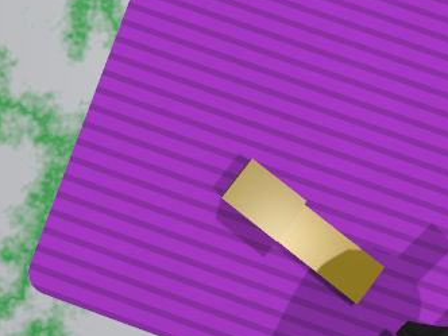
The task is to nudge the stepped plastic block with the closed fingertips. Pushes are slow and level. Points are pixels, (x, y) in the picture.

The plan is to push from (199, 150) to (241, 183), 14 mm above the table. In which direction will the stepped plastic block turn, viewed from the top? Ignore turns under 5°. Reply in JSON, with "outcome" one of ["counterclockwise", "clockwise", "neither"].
{"outcome": "neither"}
